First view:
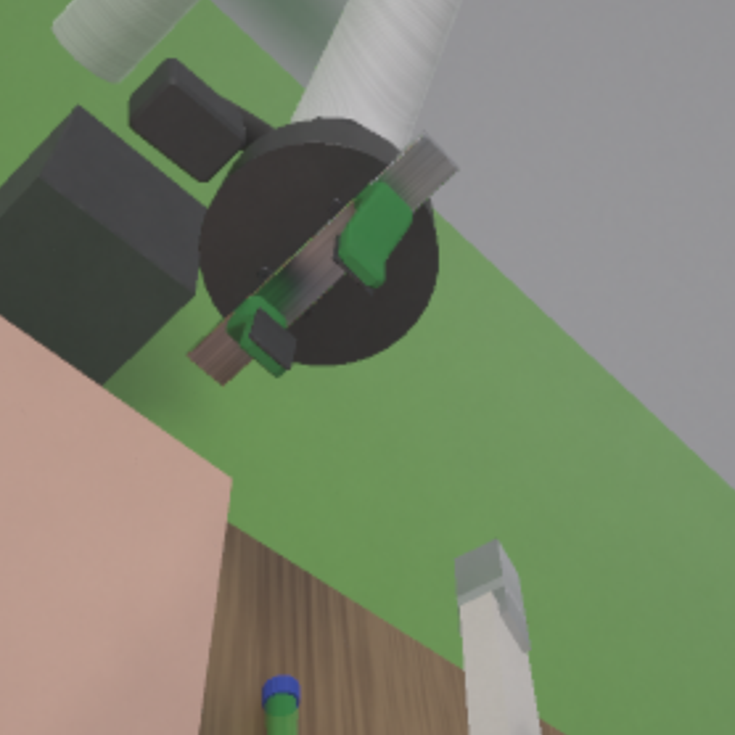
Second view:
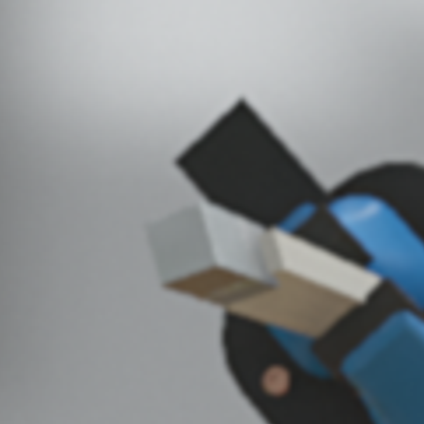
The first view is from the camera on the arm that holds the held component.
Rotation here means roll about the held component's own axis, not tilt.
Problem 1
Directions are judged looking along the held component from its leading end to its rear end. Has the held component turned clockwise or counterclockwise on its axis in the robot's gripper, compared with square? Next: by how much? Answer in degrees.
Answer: clockwise, 26°
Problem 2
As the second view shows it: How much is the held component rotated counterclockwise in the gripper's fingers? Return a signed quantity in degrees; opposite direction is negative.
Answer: -26
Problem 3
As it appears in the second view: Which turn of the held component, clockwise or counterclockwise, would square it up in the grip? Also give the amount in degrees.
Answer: counterclockwise, 26°
